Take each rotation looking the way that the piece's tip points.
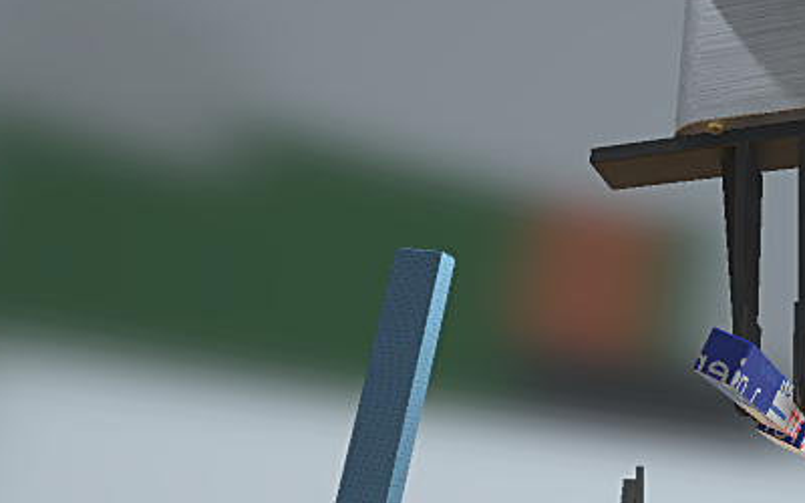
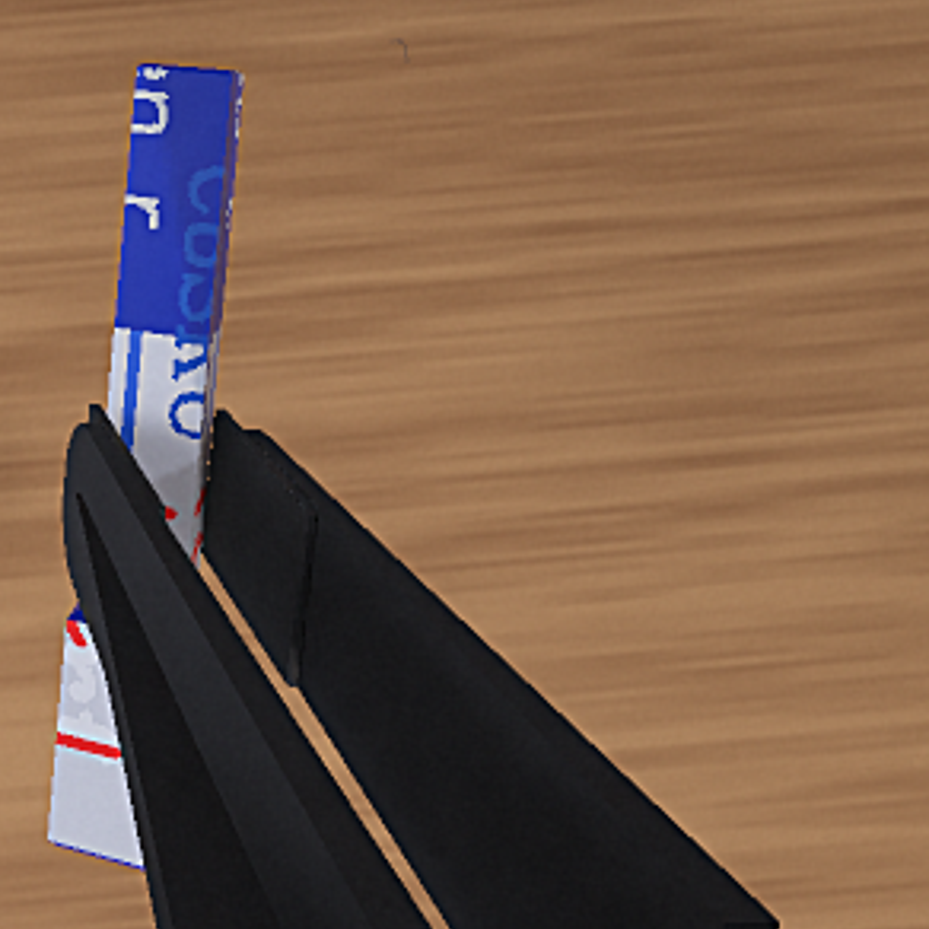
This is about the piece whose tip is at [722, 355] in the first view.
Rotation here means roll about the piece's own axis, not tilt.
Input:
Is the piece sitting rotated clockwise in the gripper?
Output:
No

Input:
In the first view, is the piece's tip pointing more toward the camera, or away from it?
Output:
Toward
